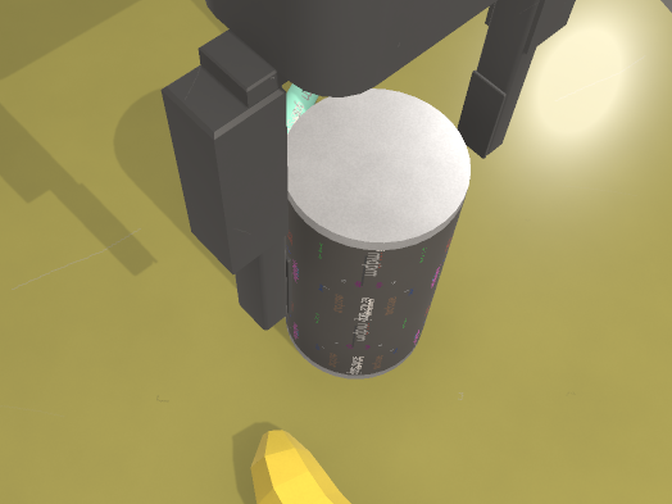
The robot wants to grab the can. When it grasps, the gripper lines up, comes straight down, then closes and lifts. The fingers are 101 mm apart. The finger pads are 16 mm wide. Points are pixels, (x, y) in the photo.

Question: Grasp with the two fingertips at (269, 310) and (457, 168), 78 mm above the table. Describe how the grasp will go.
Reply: It's held firmly, and lifts cleanly.
